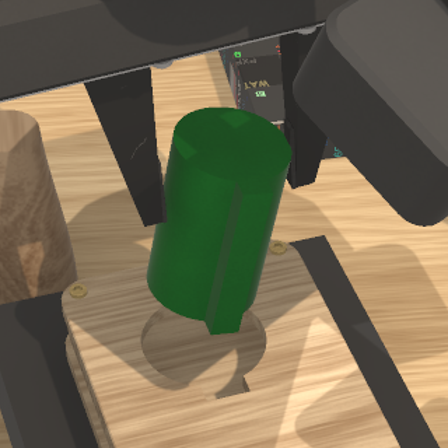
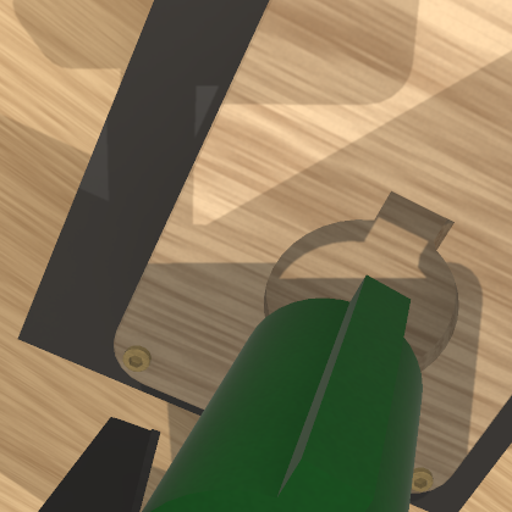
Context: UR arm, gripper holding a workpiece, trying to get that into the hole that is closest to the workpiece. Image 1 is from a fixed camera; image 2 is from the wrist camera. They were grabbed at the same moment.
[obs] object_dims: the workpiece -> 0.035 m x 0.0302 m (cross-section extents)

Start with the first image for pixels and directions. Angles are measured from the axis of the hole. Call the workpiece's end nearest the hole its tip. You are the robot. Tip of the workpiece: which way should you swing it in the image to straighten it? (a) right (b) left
a
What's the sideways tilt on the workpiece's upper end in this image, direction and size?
Right, 9.6°
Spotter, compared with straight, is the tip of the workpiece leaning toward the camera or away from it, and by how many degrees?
Toward the camera, 2.2°
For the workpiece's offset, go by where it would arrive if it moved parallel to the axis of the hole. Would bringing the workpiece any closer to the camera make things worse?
No
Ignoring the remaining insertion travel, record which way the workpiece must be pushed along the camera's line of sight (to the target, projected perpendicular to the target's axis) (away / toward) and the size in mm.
Toward, 7.8 mm
